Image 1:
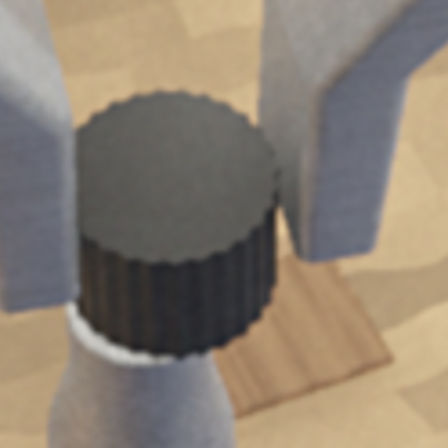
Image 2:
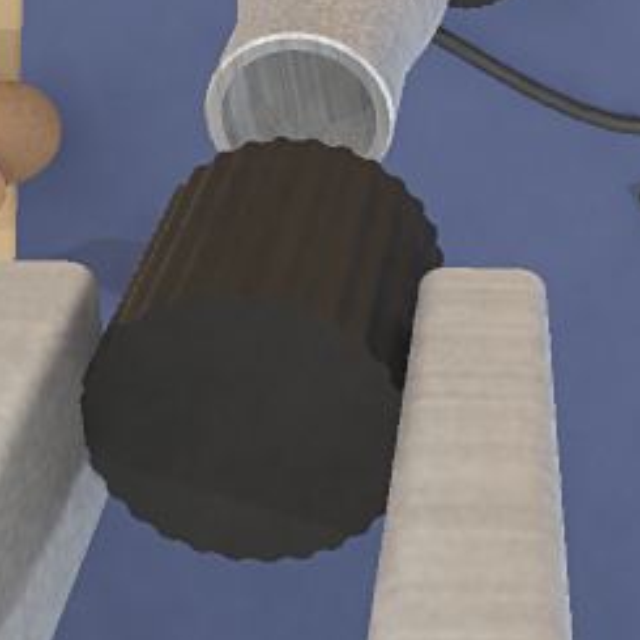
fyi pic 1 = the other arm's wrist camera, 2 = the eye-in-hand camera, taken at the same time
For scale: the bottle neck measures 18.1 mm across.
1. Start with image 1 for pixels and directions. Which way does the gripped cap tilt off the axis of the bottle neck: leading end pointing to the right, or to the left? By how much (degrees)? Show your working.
Leading end at (171, 272)
10 mm back along its center line: (168, 218)
If it were straight, that would be at (171, 218)
The difference has a component of 2.7 px to the left
At about 8.77 px/mm, that's 2.7 / 8.77 = 0.3 mm
Its tail end leans asin(0.3 / 10) = 2° that way, so its leading end points to the right
So: Right, 2°
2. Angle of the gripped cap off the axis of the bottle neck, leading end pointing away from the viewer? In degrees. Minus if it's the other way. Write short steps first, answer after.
Leading end at (171, 272)
10 mm back along its center line: (168, 218)
If it were straight, that would be at (171, 218)
The difference has a component of 0.4 px toward the viewer
At about 6.89 px/mm, that's 0.4 / 6.89 = 0.1 mm
Its tail end leans asin(0.1 / 10) = 1° that way, so its leading end points away from the viewer
So: +1
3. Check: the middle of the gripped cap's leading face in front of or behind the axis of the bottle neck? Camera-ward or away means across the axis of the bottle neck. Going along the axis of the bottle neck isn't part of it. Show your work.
Image 1: leading end at (171, 272), bottle neck at (140, 303)
Image 2: leading end at (300, 260), bottle neck at (298, 118)
Let g be the gap along the axis, d the offset away from image 1's camera, and s the offset to the right in image 1
s ≈ 3.6 mm
In image 1 it looks 3.7 mm out along the axis: 0.6 g + 0.8 d - 0.01 s = 3.7
In image 2 it looks 11.1 mm out along the axis: 0.59 g - 0.8 d - 0.08 s = 11.1
Solving: g = 12.7 mm, d = -4.9 mm
So: In front
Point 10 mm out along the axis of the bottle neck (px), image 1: (140, 252)
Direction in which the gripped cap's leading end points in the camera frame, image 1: [0.08, 0.66, 0.75]
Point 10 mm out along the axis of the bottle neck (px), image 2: (276, 187)
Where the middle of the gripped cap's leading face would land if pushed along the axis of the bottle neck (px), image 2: (326, 168)
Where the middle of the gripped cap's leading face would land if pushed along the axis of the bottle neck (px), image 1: (170, 336)
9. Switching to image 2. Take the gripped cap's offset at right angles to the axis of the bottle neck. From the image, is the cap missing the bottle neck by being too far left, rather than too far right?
No
